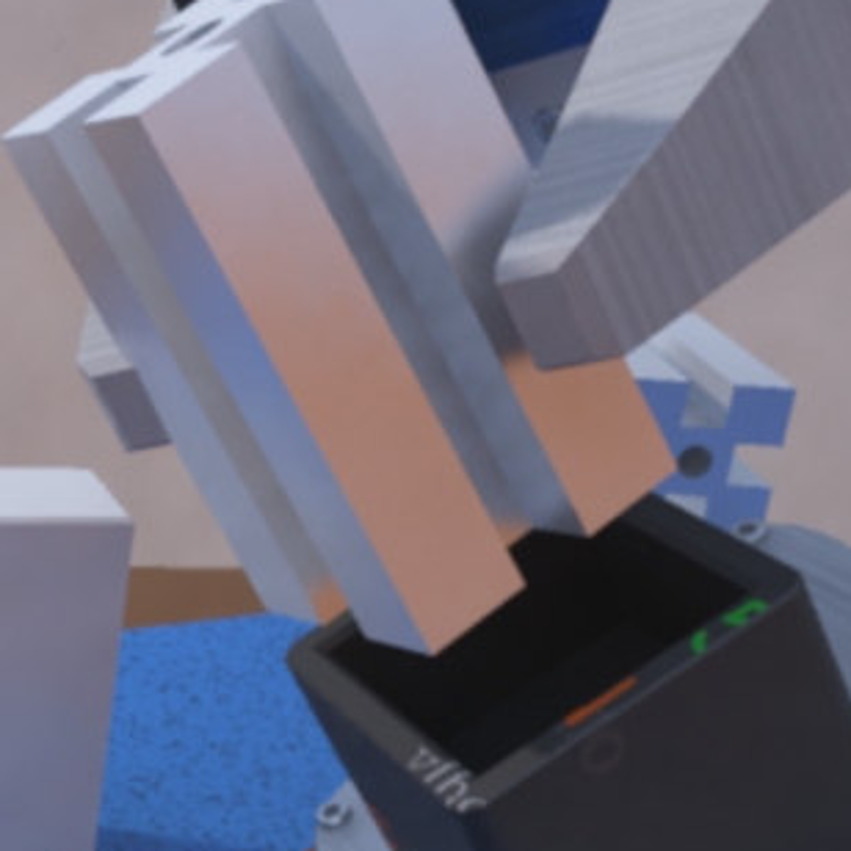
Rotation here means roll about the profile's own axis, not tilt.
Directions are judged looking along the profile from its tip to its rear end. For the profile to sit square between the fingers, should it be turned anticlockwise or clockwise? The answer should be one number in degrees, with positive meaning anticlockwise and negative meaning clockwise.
-29
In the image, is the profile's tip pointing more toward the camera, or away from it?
away
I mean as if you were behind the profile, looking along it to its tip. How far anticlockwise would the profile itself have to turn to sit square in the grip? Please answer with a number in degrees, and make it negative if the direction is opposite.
29
